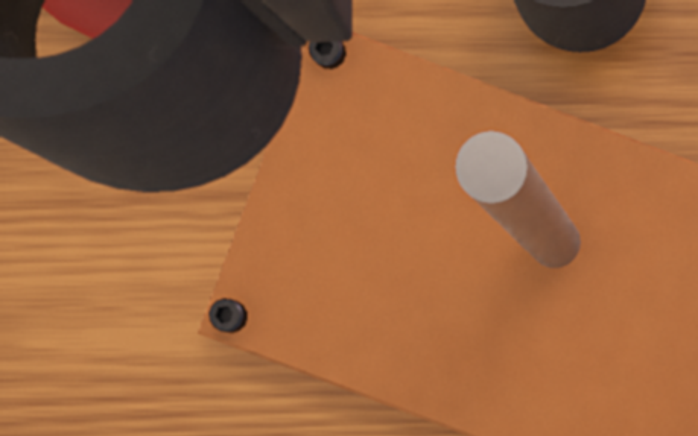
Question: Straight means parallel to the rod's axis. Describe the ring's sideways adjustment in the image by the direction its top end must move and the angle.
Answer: Left, 8°
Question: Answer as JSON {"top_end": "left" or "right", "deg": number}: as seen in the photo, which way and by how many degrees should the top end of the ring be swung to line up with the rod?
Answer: {"top_end": "left", "deg": 8}
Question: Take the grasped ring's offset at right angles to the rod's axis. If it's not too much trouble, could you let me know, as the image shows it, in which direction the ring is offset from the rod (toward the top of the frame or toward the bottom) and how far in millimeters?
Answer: Toward the bottom of the frame, 2.8 mm
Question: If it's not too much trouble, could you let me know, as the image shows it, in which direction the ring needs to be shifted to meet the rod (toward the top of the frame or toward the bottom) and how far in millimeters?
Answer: Toward the top of the frame, 2.8 mm
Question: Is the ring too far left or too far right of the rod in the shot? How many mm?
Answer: Left, 20.0 mm
